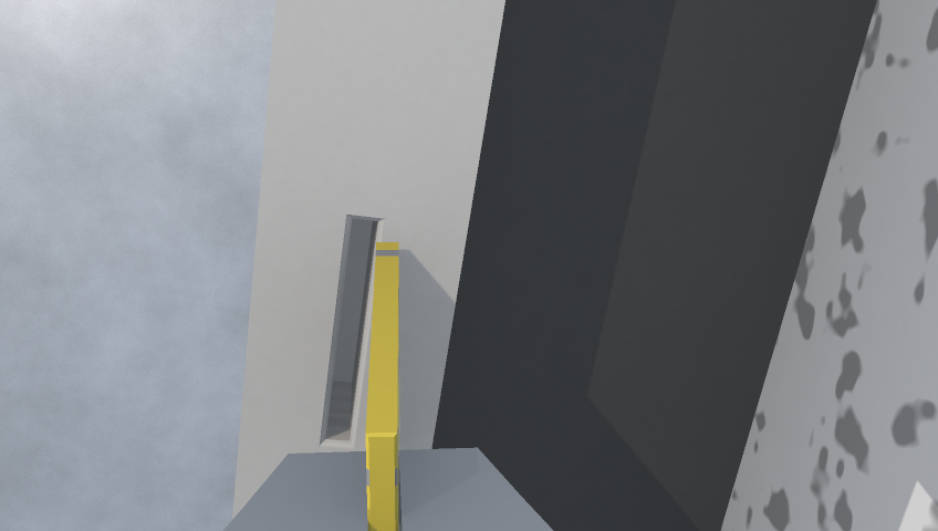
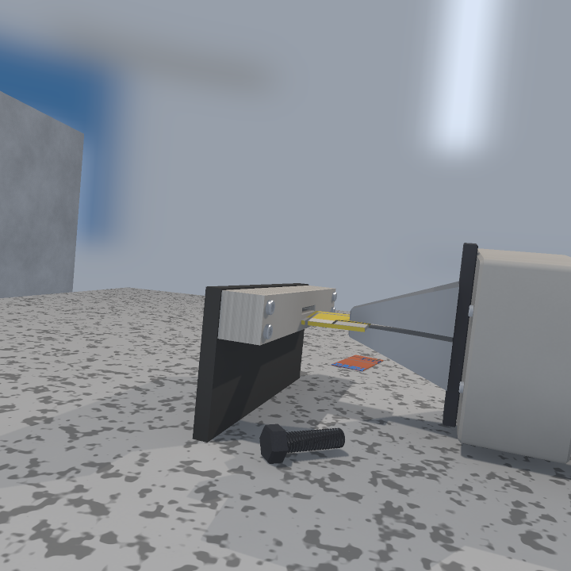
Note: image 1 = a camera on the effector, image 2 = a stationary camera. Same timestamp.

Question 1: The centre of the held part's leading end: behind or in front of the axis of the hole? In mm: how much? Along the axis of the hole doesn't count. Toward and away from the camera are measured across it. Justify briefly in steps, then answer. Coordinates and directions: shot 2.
Shot 2: leading end at [308, 317], hole at [308, 309]
Shot 1: leading end at [389, 353], hole at [350, 337]
Let g be the gap along the axis, d the offset away from shot 2's camera, and s the offset downward in shot 2
s ≈ 4.0 mm
In shot 2 it looks 0.3 mm out along the axis: 0.96 g + 0.26 d = 0.3
In shot 1 it looks 1.4 mm out along the axis: 0.45 g - 0.88 d + 0.16 s = 1.4
Solving: g = 0.5 mm, d = -0.6 mm
Answer: 0.6 mm in front
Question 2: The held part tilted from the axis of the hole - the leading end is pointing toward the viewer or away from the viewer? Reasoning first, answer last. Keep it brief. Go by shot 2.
If it were straight, the held part would be seen about 75° from end-on
It's seen about 73° from end-on
Its rear end leans 75 - 73 = 2° toward the viewer, so its leading end points away from the viewer
Answer: away
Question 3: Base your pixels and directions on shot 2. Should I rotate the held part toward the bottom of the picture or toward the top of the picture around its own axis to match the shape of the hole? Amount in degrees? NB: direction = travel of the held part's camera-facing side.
8° up
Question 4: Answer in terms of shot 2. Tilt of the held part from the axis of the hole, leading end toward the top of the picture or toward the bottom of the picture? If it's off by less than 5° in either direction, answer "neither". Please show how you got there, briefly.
Leading end at [308, 317]
30 mm back along its center line: [365, 323]
If it were straight, that would be at [365, 324]
The difference has a component of 1.0 px toward the top of the picture
At about 2.0 px/mm, that's 1.0 / 2.0 = 0.5 mm
Its rear end leans asin(0.5 / 30) = 1° that way, so its leading end points toward the bottom of the picture
Answer: neither
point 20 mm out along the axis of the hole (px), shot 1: [345, 450]
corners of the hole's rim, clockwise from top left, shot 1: [351, 220], [378, 223], [349, 444], [325, 442]
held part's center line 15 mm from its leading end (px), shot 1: [386, 439]
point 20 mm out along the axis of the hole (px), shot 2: [346, 314]
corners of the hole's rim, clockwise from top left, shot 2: [302, 308], [315, 305], [314, 310], [302, 313]
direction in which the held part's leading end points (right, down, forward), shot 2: [-0.93, -0.09, 0.35]
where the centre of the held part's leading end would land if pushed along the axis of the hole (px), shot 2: [307, 317]
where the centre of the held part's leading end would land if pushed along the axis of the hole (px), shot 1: [388, 350]
